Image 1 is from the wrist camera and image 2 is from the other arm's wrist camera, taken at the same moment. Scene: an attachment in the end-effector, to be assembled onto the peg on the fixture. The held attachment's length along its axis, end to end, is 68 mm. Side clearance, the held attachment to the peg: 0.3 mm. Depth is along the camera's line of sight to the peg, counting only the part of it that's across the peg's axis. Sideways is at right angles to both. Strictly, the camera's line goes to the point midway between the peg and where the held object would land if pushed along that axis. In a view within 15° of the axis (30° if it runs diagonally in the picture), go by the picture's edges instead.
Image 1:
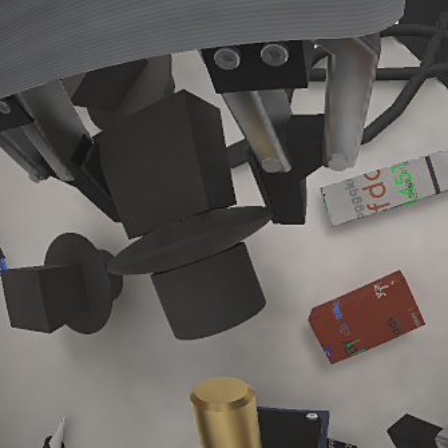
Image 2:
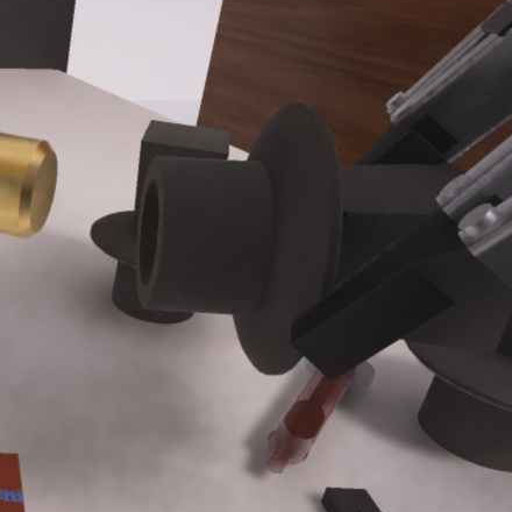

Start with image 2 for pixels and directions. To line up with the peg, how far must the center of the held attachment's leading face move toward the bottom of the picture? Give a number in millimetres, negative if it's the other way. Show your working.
Leading end at (148, 233), peg at (44, 192)
Gap along the axis ≈ 24.6 mm
Pushed straight on, it lands at (40, 210)
Its miss has a component of 18.1 px toward the bottom of the picture
Scale that way ≈ 4.48 px/mm
Offset = 18.1 / 4.48 = 4.0 mm
Answer: -4.0
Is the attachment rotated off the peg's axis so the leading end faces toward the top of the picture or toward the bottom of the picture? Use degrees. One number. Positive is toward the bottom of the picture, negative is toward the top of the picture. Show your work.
Leading end at (148, 233)
30 mm back along its center line: (289, 241)
If it were straight, that would be at (294, 264)
The difference has a component of 21.6 px toward the top of the picture
At about 4.86 px/mm, that's 21.6 / 4.86 = 4.4 mm
Its rear end leans asin(4.4 / 30) = 8° that way, so its leading end points toward the bottom of the picture
Answer: +8
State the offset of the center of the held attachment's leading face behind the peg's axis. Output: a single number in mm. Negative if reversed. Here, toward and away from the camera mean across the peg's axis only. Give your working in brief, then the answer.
Image 2: leading end at (148, 233), peg at (44, 192)
Image 1: leading end at (220, 318), peg at (221, 389)
Let g be the gap along the axis, d the offset away from image 2's camera, and s the offset downward in image 2
s ≈ 4.0 mm
In image 2 it looks 23.8 mm out along the axis: 0.96 g + 0.27 d = 23.8
In image 1 it looks 2.6 mm across the axis (right is positive): -0.72 d + 0.69 s = 2.6
Solving: g = 24.7 mm, d = 0.2 mm
Answer: +0.2
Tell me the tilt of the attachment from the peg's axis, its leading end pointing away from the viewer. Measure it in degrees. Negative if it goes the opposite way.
-16
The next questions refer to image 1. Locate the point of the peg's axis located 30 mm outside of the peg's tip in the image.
(211, 305)
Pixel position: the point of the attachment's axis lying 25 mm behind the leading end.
(192, 246)
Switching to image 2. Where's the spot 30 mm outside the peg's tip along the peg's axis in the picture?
(178, 219)
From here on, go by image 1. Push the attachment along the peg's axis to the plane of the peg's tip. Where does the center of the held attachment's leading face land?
(227, 384)
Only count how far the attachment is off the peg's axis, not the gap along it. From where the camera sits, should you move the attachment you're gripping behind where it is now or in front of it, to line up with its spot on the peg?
In front
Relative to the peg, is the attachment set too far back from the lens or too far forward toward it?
Too far back from the lens, 3.2 mm.
